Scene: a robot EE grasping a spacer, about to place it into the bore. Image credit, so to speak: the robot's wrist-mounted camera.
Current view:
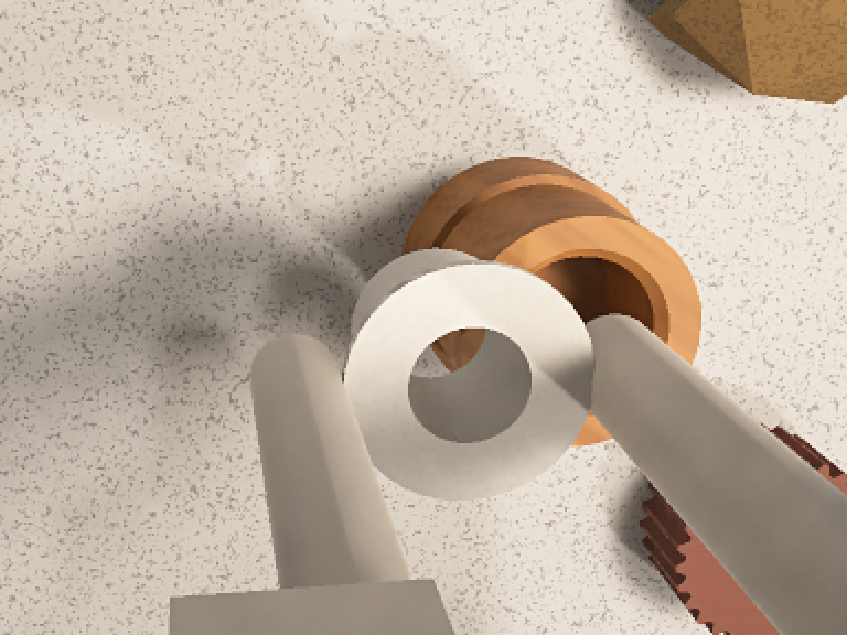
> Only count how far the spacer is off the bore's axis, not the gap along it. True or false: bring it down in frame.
True
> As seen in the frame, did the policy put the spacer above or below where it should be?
Above
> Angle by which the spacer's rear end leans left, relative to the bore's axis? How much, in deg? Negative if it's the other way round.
0
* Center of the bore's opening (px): [581, 334]
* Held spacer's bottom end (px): [432, 327]
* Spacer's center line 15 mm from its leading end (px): [453, 359]
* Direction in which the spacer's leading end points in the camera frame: [-0.05, -0.26, 0.96]
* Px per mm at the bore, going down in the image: 5.2
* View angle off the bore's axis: 29 degrees
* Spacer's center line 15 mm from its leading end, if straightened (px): [453, 359]
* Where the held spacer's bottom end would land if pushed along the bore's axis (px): [424, 314]
